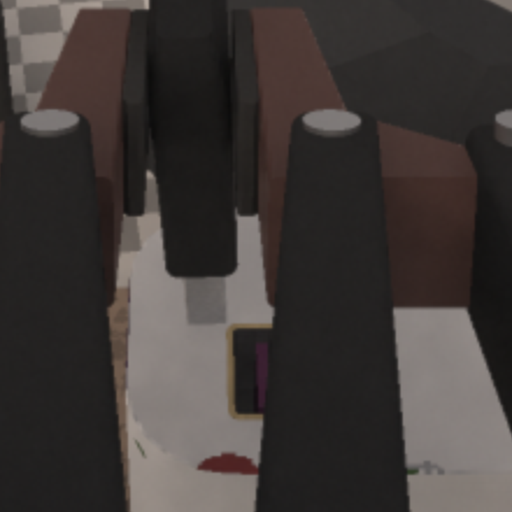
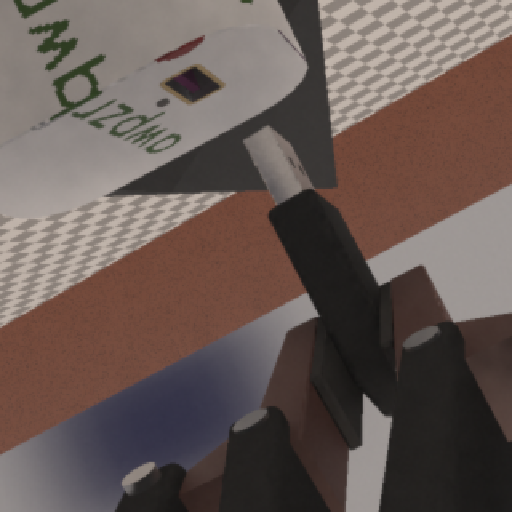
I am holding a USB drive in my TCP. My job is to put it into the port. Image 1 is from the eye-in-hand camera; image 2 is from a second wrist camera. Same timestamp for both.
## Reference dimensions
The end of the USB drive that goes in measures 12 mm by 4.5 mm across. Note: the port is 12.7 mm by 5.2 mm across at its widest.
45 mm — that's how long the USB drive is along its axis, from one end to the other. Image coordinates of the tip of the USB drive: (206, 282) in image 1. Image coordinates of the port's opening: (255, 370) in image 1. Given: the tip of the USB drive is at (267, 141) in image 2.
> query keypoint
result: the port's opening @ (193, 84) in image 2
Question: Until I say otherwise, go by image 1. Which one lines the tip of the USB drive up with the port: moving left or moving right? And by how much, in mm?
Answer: Right, 6.0 mm
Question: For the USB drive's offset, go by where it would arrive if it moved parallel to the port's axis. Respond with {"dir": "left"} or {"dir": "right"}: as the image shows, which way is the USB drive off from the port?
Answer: {"dir": "left"}
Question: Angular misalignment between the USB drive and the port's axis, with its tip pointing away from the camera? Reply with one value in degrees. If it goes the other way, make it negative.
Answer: +4
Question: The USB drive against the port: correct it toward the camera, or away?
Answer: toward the camera
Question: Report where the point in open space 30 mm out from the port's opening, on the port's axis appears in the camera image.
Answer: (263, 195)
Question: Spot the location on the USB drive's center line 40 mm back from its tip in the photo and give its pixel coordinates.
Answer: (187, 34)
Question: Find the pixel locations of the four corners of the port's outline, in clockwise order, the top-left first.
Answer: (232, 328), (275, 328), (279, 414), (234, 414)
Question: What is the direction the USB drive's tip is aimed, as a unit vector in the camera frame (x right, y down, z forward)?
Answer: [0.05, 0.70, 0.72]
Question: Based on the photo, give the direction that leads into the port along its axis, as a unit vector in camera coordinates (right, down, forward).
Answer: [0.00, 0.74, 0.67]
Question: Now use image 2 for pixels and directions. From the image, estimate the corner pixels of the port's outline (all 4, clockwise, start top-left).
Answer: (163, 82), (194, 65), (221, 86), (192, 102)
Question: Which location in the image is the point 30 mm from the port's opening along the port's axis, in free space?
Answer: (277, 264)
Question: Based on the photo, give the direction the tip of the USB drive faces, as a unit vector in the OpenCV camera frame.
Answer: [-0.46, -0.87, 0.16]
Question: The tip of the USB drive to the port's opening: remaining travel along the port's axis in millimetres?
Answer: 12.0 mm
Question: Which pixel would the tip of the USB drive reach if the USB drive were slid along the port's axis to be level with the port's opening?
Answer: (234, 72)
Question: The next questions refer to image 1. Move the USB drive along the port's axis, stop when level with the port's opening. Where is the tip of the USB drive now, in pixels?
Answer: (205, 348)
